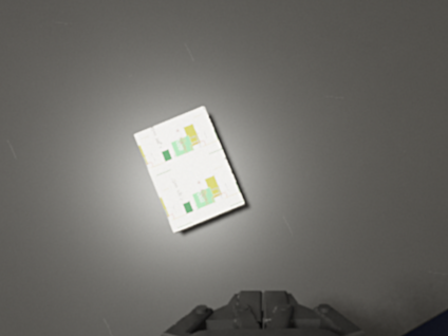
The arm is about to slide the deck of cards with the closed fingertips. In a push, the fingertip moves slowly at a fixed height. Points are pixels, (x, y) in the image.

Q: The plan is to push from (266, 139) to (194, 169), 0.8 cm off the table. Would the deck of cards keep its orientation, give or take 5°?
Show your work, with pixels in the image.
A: In the image, it goes mostly left.
The center of mass is at (191, 170).
The push's line passes through the center of mass.
Pushing left, through the center of mass, slides it with almost no turn.
Answer: Yes.
